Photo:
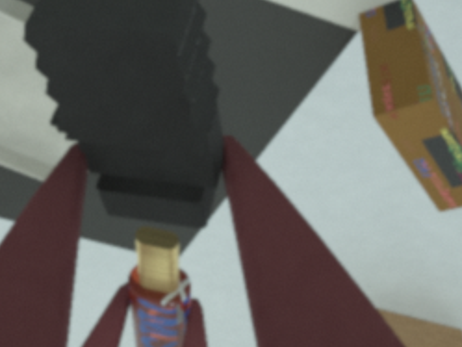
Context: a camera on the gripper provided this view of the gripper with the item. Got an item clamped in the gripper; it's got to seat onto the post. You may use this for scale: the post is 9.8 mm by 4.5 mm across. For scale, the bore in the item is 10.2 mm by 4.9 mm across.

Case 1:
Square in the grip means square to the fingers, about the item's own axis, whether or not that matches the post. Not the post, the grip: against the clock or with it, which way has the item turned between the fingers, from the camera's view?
with
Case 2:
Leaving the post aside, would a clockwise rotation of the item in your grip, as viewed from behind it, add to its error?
Yes
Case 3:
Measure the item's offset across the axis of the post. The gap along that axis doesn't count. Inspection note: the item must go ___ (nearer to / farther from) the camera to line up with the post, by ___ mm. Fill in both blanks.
Nearer to, 1.9 mm
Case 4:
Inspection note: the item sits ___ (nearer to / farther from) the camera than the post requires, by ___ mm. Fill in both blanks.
Farther from, 1.9 mm
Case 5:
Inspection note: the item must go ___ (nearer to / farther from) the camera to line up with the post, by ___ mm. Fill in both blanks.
Nearer to, 1.9 mm
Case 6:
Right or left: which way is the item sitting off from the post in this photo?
right
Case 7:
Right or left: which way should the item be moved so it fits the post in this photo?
left
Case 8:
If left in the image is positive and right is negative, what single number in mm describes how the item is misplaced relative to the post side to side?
-2.1 mm
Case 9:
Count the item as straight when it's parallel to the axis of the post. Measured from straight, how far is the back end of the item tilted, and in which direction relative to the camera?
2°, away from the camera
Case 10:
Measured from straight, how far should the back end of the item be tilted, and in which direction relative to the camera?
2°, toward the camera
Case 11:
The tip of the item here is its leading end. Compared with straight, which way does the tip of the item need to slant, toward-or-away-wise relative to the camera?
Away from the camera
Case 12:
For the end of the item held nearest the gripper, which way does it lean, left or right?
left
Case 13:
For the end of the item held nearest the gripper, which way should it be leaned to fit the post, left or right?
right
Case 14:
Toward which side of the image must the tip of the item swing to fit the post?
Left
